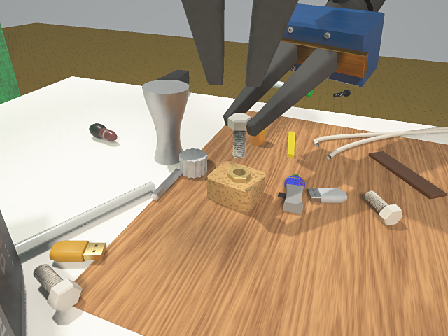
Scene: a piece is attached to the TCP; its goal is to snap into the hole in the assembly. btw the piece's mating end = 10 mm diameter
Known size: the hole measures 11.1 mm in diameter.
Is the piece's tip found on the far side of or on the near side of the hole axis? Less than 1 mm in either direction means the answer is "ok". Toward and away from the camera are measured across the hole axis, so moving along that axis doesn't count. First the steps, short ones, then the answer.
Bottom at (239, 155), hole at (239, 172)
Gap along the axis ≈ 22.5 mm
Pushed straight in, it lands at (237, 179)
Its miss has a component of 7.8 px to the near side
Scale that way ≈ 0.64 px/mm
Offset = 7.8 / 0.64 = 12.2 mm
Answer: near side
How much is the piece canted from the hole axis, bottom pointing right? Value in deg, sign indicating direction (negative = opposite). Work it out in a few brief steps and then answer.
Bottom at (239, 155)
30 mm back along its center line: (239, 119)
If it were straight, that would be at (241, 120)
The difference has a component of 1.8 px left
At about 1.35 px/mm, that's 1.8 / 1.35 = 1.3 mm
Its rear end leans asin(1.3 / 30) = 2° that way, so its bottom points right
Answer: 2
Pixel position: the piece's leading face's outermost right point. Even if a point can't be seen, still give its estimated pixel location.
(245, 155)
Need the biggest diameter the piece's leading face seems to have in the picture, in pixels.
12
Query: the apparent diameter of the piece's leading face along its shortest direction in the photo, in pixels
6
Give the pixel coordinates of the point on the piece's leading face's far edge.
(239, 152)
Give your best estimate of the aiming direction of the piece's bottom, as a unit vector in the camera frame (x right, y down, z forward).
[0.00, 0.87, 0.49]
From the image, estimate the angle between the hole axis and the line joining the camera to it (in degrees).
59
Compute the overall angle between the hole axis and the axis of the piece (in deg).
3
